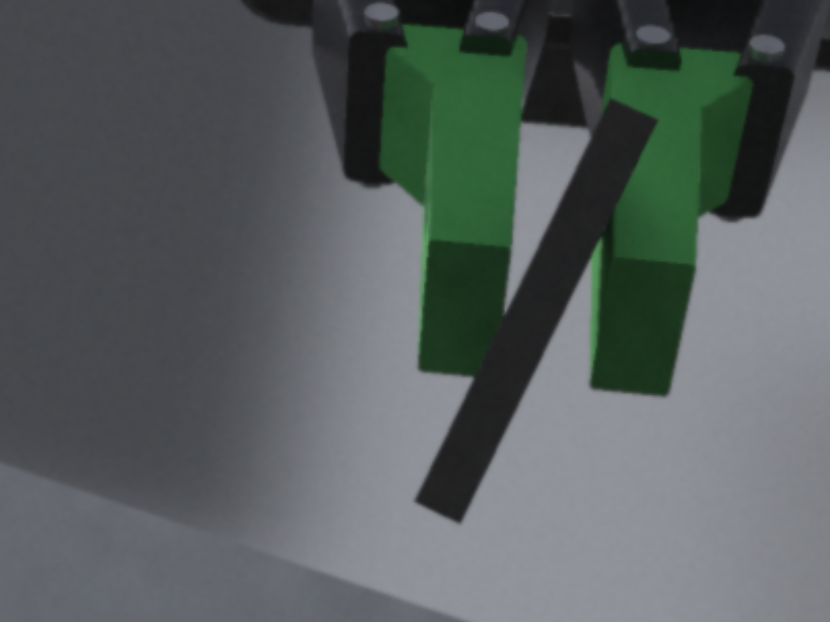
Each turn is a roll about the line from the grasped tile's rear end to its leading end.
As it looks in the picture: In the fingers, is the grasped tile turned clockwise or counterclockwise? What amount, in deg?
clockwise, 20 deg
